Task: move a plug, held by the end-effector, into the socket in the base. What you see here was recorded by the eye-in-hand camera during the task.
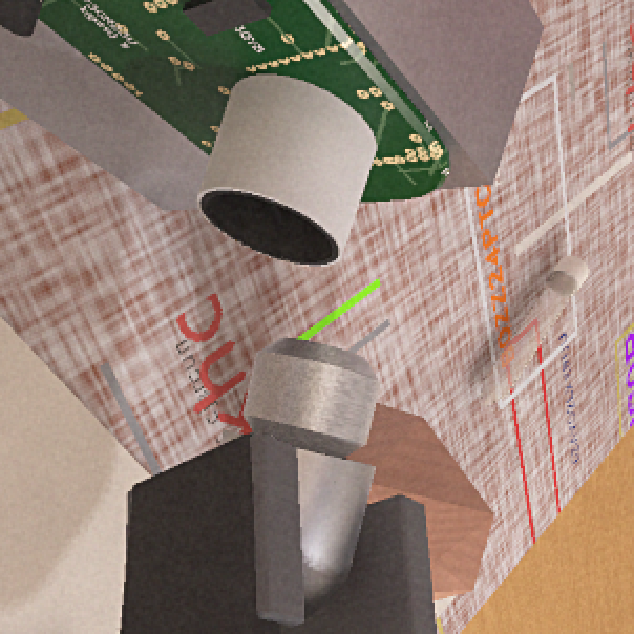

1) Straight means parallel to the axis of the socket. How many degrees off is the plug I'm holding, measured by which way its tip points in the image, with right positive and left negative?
-5°
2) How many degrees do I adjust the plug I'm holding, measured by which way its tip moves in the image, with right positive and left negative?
5°
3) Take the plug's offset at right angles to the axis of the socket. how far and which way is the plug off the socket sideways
12.1 mm right
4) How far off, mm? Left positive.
-12.1 mm
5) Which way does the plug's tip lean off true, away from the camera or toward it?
Toward
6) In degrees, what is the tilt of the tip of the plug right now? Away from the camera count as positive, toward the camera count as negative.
-7°
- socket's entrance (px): [270, 230]
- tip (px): [323, 349]
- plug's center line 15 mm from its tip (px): [298, 455]
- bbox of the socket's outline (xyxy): [206, 194, 332, 261]
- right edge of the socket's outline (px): [332, 253]
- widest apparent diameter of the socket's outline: 134 px
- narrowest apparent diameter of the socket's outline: 48 px
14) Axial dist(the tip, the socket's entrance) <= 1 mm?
no
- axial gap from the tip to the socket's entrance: 13.3 mm
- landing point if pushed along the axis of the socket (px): [352, 258]
